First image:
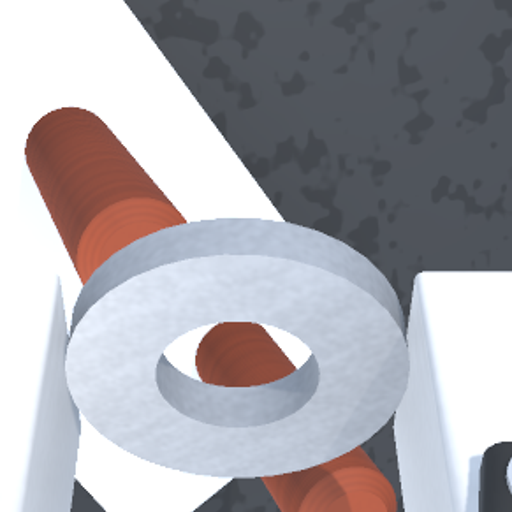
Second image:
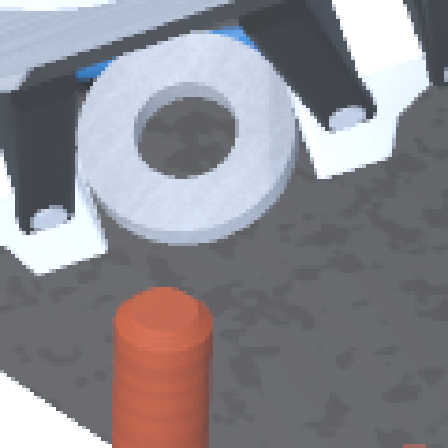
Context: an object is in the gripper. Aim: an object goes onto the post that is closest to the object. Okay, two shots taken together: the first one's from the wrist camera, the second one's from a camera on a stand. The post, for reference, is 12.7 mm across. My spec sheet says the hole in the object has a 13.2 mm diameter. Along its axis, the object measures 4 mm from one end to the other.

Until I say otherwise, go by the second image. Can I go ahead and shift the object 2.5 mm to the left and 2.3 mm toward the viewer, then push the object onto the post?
Not yet. Swing the object's tail end 9 degrees to the right and 29 degrees away from the viewer, pivoting on its leading end. Then make that move, and guide it straight on.
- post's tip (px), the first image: (141, 262)
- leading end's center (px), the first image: (237, 336)
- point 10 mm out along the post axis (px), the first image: (163, 296)
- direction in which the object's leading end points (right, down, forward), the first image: [0.00, -0.64, 0.77]
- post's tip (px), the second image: (164, 309)
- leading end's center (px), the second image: (190, 144)
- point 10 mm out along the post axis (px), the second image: (166, 247)
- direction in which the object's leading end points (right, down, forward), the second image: [0.17, 0.50, 0.85]
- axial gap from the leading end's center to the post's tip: 24.6 mm
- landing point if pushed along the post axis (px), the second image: (184, 298)
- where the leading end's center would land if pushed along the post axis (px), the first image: (168, 244)
